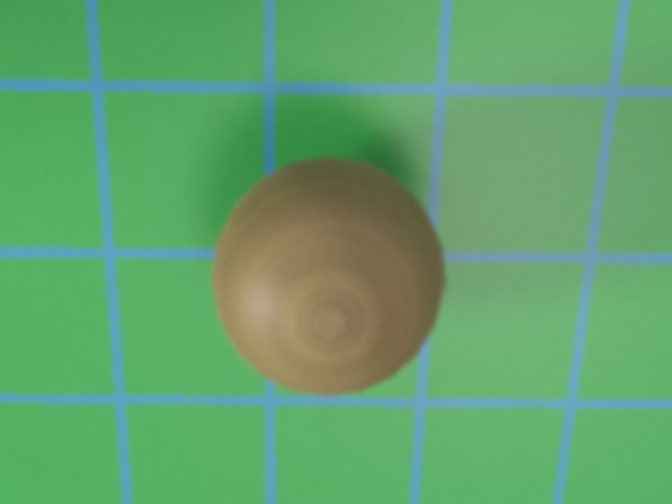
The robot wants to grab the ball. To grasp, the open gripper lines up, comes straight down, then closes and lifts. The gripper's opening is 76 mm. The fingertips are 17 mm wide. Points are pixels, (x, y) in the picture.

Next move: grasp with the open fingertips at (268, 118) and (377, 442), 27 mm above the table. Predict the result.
It's held firmly, and lifts cleanly.
